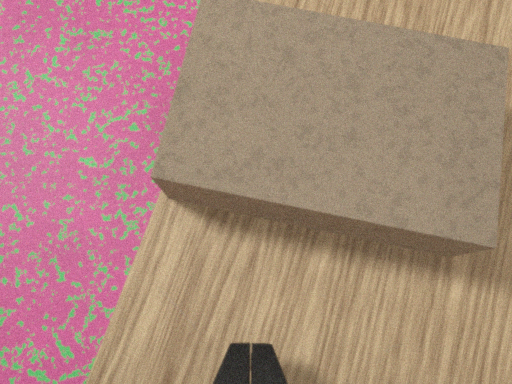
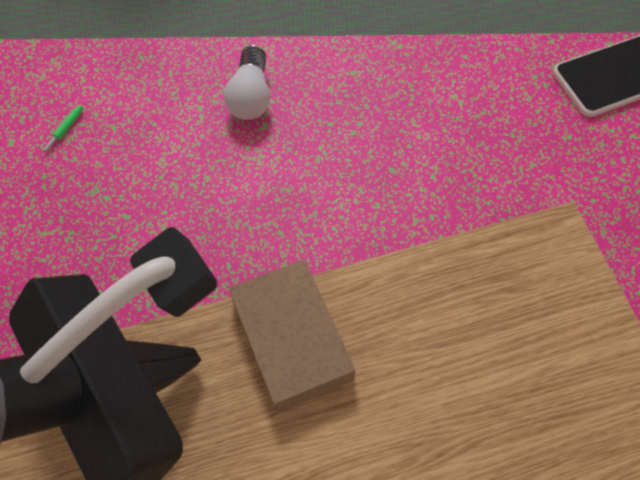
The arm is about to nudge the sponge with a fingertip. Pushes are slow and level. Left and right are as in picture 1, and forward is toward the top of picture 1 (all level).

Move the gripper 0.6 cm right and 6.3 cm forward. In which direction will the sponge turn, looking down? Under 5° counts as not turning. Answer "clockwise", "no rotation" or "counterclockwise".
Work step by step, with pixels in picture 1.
The push goes from (250, 351) to (267, 155).
In picture 1, it goes mostly up.
The center of mass is at (329, 127).
The push's line passes left of the center of mass.
Pushing up, left of the center of mass, turns it clockwise.
Answer: clockwise

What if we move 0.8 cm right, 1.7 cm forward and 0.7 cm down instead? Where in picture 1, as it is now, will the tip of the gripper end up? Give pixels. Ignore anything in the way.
(273, 294)

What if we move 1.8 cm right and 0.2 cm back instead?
(309, 357)
